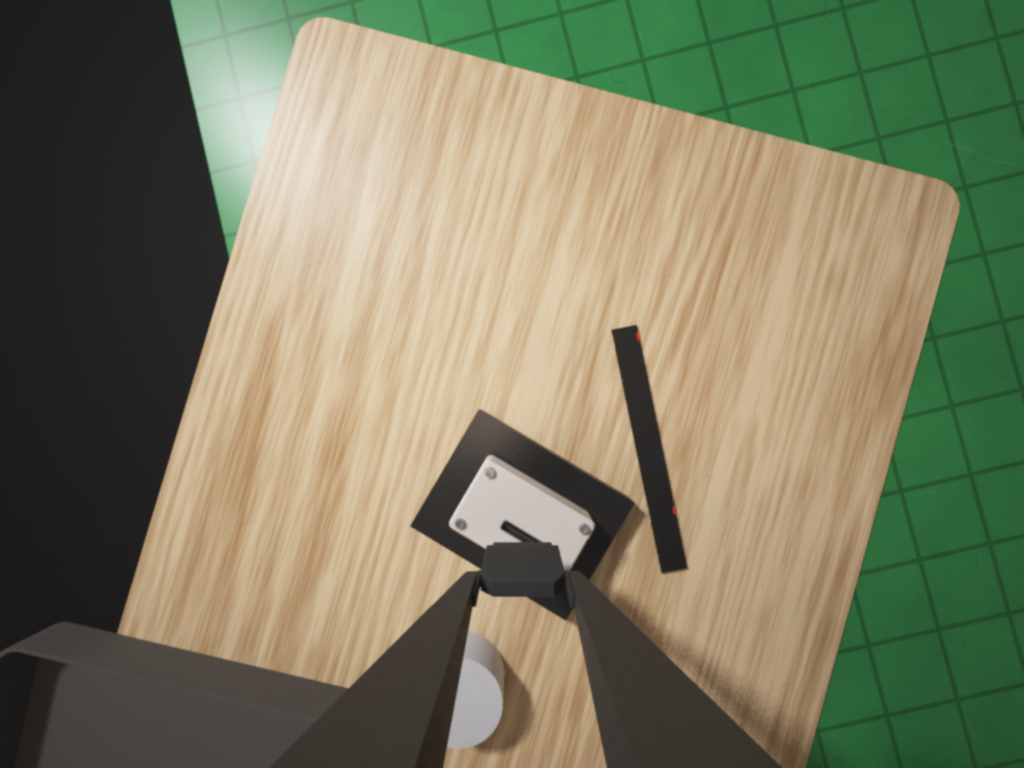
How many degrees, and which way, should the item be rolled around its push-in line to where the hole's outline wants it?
31° clockwise.
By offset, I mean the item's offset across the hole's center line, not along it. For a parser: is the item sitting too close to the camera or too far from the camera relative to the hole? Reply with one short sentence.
It is too close to the camera.
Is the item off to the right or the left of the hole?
It's off to the left.
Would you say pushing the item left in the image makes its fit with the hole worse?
Yes
